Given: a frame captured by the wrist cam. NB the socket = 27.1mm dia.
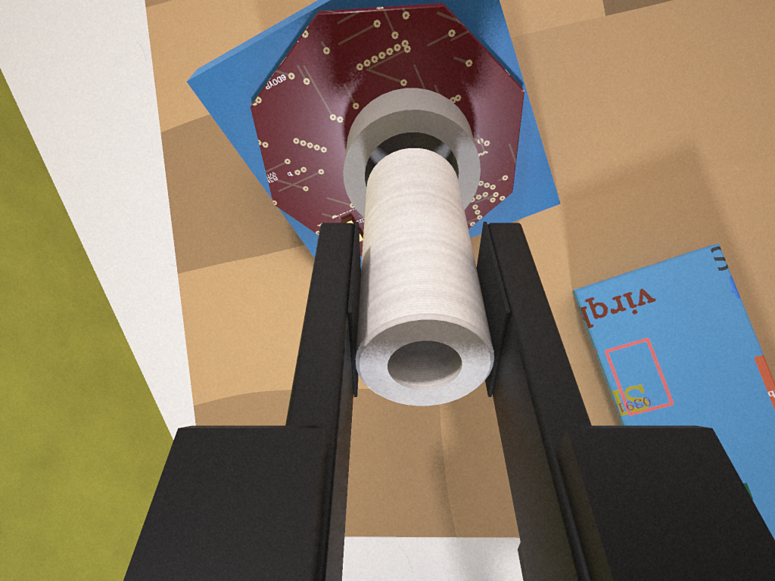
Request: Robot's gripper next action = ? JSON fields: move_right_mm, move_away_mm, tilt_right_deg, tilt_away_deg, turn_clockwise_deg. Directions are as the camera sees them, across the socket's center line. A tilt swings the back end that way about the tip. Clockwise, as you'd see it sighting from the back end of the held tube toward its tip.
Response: {"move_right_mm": 0.0, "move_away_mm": 0.3, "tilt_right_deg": 0, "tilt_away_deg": 0, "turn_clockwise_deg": 0}
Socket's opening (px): [411, 177]
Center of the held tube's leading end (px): [412, 191]
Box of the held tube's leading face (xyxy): [366, 148, 458, 229]
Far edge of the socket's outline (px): [414, 216]
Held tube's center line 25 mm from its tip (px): [416, 244]
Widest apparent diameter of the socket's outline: 94 px
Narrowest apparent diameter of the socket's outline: 84 px
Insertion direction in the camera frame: [0.00, -0.66, 0.75]
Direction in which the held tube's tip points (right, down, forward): [0.00, -0.66, 0.75]

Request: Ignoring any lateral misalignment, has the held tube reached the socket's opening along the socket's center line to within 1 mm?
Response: No
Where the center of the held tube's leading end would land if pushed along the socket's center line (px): [411, 176]
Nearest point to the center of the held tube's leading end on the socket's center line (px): [412, 192]
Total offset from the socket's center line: 0 mm
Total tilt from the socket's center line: 0°
